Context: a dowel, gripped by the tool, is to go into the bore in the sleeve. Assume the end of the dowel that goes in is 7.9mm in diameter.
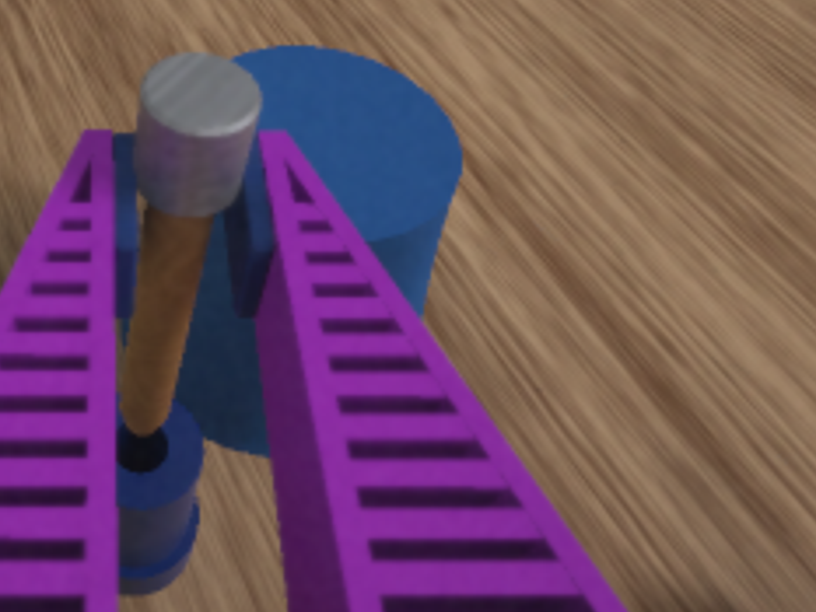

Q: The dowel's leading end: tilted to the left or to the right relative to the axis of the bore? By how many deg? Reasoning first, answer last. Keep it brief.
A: Leading end at (142, 419)
50 mm back along its center line: (176, 228)
If it were straight, that would be at (161, 222)
The difference has a component of 15.9 px to the right
At about 8.66 px/mm, that's 15.9 / 8.66 = 1.8 mm
Its tail end leans asin(1.8 / 50) = 2° that way, so its leading end points to the left
So: 2° left
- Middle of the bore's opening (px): (139, 445)
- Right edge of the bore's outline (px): (168, 448)
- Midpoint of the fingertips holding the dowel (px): (180, 171)
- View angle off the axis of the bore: 25°
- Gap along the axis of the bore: 8.7 mm
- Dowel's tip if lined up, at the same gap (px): (142, 422)
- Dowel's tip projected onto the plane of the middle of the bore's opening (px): (139, 443)
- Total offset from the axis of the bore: 0.4 mm
